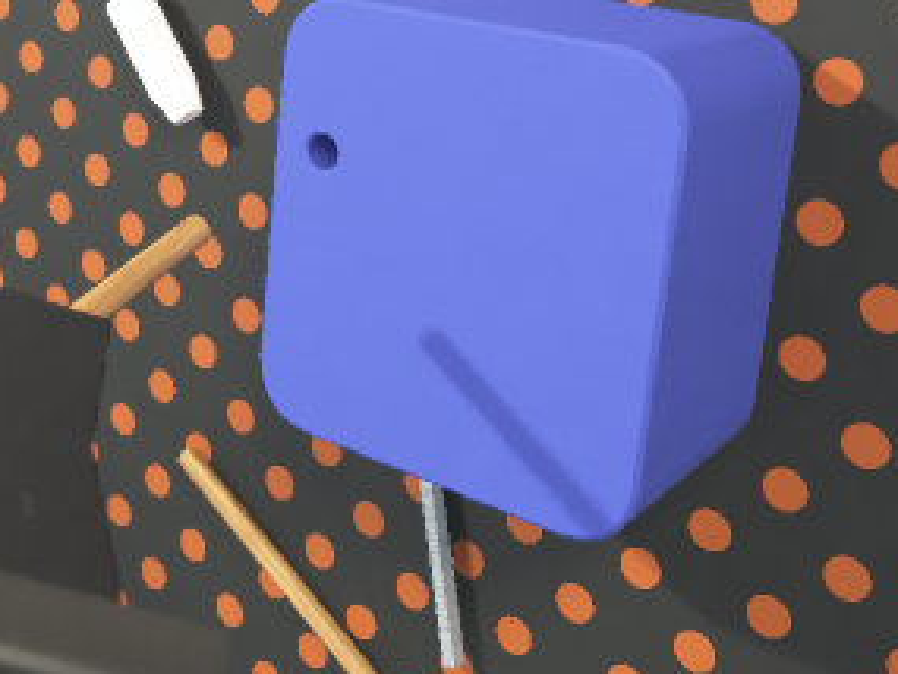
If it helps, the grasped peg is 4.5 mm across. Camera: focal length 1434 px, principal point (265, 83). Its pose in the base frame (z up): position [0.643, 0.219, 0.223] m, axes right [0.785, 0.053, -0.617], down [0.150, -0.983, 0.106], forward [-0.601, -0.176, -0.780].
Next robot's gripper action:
Tilt the grasped peg's rear end 15 degrees up in the image, pivoting on its tip. Move the grasped peg 6.3 mm up in the image and 8.5 mm towards the camera. Then guide it straight in.
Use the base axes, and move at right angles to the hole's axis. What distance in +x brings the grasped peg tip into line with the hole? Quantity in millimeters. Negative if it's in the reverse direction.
+5.4
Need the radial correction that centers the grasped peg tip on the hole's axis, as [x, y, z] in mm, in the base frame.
[5.4, 9.1, 0.0]
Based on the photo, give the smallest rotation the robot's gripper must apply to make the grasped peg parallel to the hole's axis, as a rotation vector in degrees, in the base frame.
[-13, -7, 0]
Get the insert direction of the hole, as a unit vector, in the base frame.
[0.00, 0.00, -1.00]
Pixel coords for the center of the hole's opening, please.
(321, 153)
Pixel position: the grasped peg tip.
(198, 229)
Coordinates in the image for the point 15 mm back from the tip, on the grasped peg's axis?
(138, 275)
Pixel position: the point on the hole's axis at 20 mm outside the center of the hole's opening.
(239, 173)
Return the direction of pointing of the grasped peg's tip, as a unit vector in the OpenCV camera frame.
[0.51, -0.34, 0.79]
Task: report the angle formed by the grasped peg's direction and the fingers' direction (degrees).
31
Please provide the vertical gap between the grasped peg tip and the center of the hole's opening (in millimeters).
22.1
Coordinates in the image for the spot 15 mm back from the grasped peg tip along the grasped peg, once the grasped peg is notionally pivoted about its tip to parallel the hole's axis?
(127, 249)
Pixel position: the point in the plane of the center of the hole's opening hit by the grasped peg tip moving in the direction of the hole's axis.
(290, 203)
